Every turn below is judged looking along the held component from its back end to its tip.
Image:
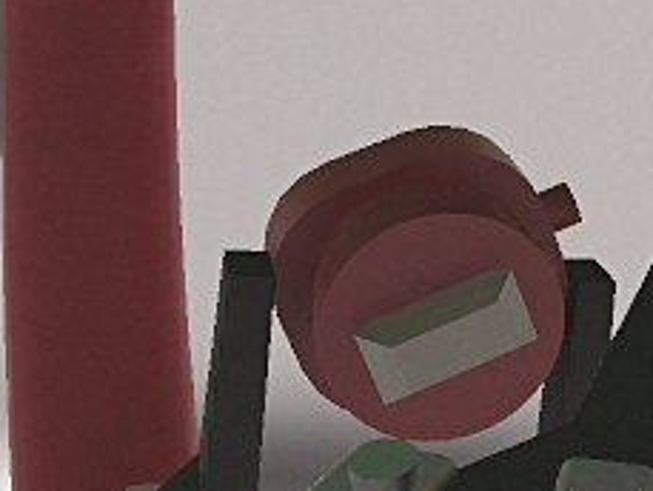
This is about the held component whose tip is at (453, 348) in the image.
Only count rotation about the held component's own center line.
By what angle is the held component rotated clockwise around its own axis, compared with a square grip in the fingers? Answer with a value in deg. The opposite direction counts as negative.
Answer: 26
